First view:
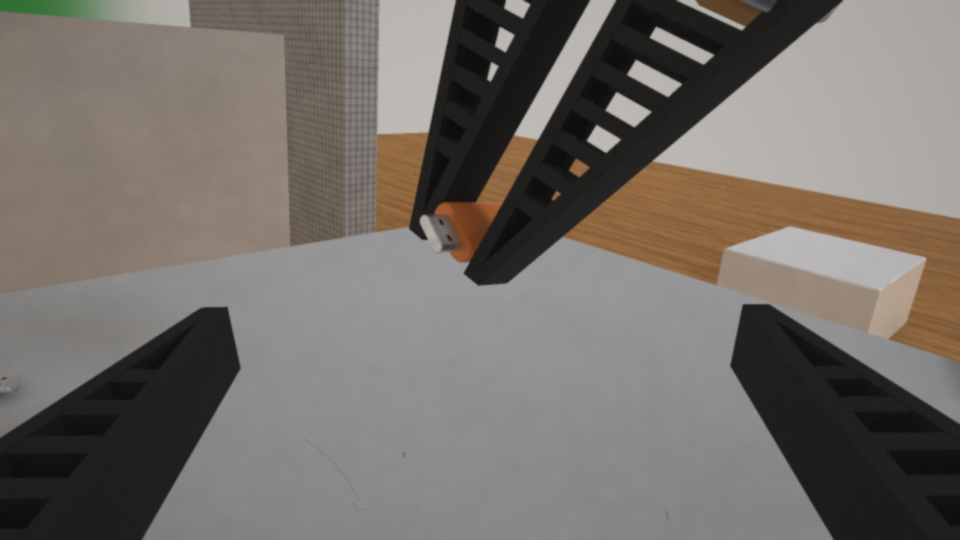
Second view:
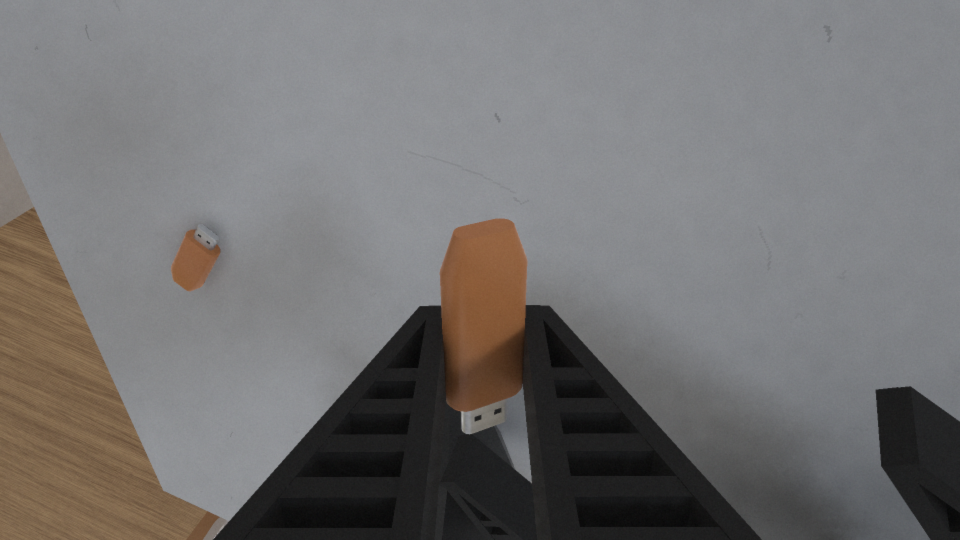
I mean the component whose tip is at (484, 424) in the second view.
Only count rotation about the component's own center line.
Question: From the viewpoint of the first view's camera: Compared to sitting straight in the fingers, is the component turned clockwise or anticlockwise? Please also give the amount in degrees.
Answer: 26° clockwise
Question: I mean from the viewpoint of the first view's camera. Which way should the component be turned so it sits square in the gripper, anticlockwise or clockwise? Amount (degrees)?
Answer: 26° anticlockwise
